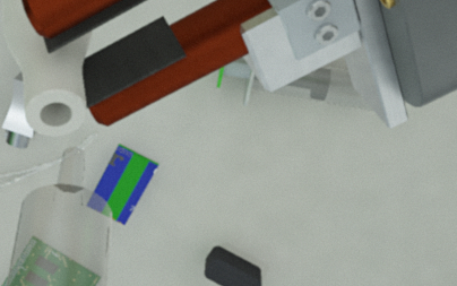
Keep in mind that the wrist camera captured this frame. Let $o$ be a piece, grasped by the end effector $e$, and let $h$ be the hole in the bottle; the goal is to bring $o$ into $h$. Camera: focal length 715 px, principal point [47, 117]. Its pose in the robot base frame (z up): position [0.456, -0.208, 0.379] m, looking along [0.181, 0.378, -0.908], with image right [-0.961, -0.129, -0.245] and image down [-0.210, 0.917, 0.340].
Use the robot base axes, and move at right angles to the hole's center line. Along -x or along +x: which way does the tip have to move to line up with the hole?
+x
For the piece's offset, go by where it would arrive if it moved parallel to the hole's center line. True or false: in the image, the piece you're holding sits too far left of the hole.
False
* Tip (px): [74, 154]
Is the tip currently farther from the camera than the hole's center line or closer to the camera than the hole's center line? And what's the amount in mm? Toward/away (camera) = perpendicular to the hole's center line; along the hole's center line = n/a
Closer, 1.9 mm
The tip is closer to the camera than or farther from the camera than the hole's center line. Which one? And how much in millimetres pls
Closer, 1.9 mm
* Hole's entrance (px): [56, 114]
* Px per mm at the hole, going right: 4.3
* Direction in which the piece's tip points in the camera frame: [0.12, -0.70, 0.71]
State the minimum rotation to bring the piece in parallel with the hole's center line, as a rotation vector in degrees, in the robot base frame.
[3, -9, 4]
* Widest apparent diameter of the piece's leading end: 22 px
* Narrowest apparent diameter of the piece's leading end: 15 px
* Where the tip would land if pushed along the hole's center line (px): [69, 107]
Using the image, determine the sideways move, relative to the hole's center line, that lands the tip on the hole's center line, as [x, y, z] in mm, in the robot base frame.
[2.8, 2.4, 0.1]
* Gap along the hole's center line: 15.3 mm
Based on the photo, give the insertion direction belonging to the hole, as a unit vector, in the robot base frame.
[0.32, -0.33, -0.89]
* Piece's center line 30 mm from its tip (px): [58, 274]
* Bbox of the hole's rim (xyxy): [39, 102, 72, 126]
